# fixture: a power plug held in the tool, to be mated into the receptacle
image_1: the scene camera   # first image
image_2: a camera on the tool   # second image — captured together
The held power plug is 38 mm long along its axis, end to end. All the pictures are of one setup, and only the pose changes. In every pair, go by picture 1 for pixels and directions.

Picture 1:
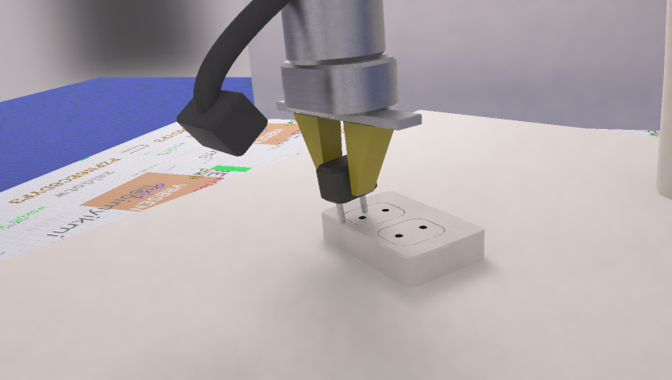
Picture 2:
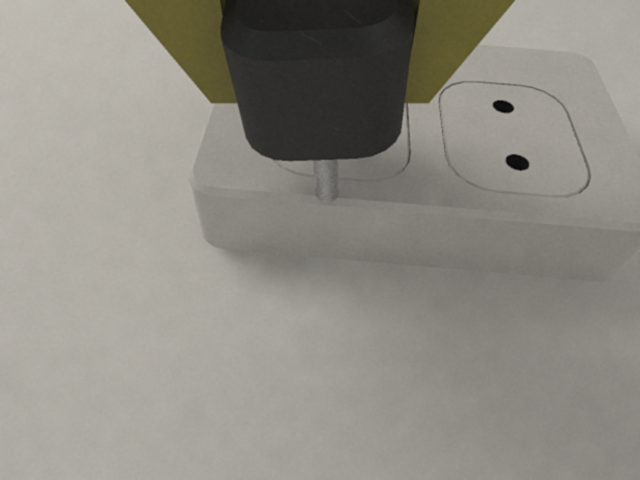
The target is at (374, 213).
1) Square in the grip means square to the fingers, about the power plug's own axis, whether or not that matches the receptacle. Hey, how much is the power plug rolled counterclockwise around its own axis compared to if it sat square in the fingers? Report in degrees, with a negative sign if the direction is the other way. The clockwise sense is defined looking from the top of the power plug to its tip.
0

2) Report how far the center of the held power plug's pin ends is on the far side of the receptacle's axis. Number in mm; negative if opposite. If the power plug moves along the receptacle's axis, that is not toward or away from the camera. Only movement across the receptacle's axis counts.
-6.3
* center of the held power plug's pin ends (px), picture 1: (354, 217)
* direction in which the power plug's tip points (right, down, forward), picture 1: [0.18, 0.93, 0.32]

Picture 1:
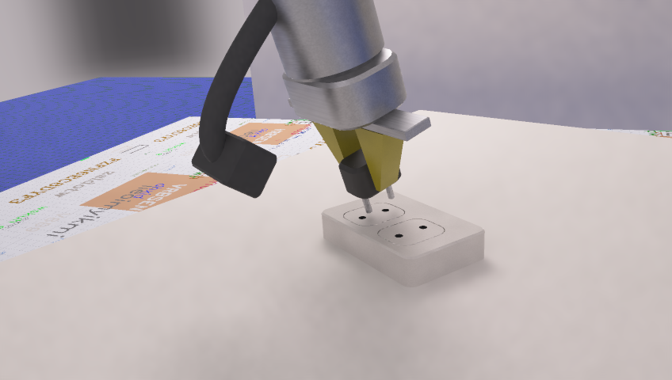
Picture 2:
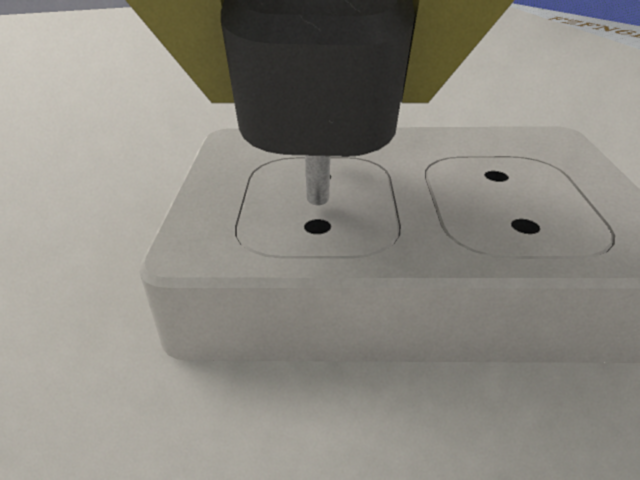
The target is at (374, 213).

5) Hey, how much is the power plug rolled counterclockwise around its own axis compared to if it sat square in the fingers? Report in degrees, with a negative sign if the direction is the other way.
-3

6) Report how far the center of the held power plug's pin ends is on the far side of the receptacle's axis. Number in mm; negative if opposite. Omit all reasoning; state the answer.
3.1
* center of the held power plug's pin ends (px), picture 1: (380, 204)
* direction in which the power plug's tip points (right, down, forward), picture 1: [0.29, 0.82, 0.49]

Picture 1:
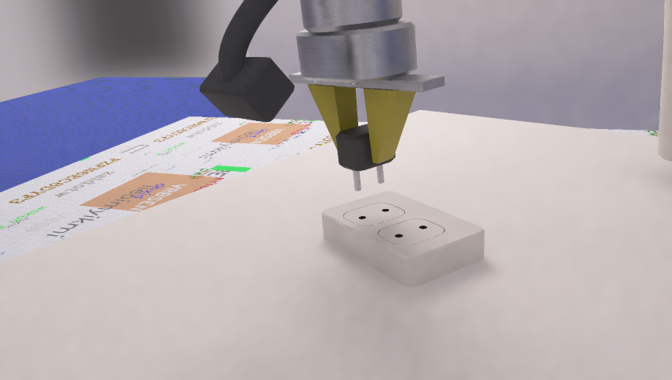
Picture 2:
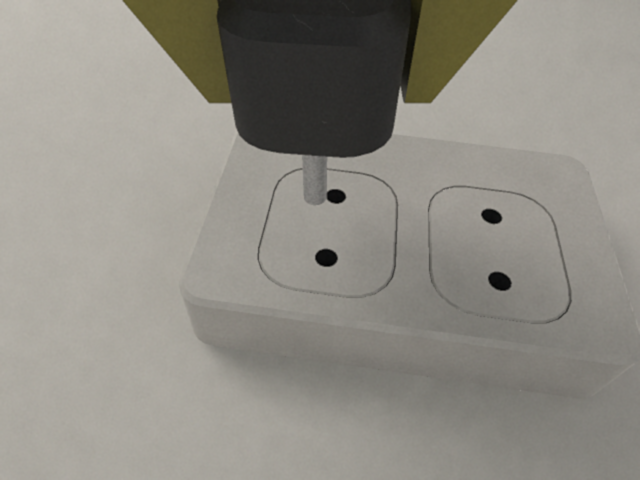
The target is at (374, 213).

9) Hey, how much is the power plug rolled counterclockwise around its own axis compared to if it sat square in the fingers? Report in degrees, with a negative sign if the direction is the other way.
-6

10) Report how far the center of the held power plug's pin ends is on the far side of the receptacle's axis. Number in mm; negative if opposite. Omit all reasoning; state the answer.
2.9
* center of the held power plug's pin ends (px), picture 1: (369, 186)
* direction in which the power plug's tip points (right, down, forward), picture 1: [0.11, 0.94, 0.33]

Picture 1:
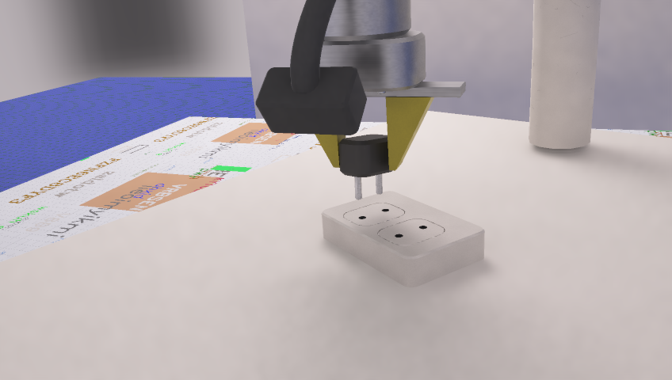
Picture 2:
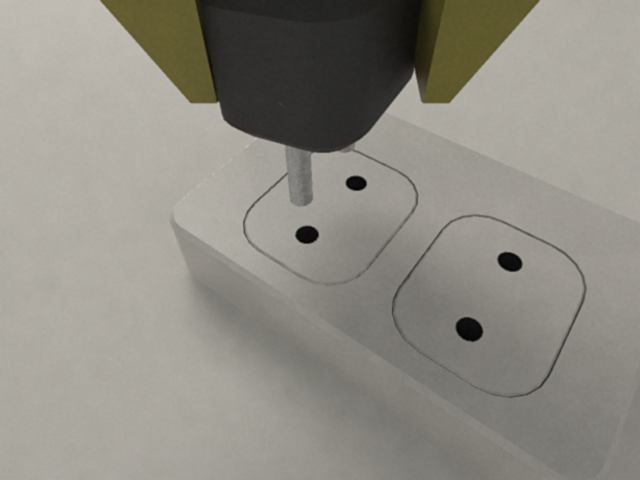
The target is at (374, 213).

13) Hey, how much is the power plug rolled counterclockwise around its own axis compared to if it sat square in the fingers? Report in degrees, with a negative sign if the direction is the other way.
-27

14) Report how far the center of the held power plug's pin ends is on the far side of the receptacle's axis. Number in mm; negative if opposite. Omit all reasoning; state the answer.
-1.6
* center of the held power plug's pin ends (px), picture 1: (369, 196)
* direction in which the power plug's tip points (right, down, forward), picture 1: [0.05, 0.97, 0.22]
